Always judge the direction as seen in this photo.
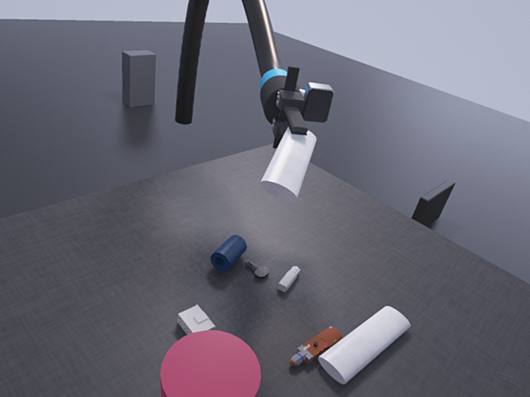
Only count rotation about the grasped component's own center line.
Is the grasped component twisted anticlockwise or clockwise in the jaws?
Clockwise

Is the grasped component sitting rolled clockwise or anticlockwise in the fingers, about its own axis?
Clockwise
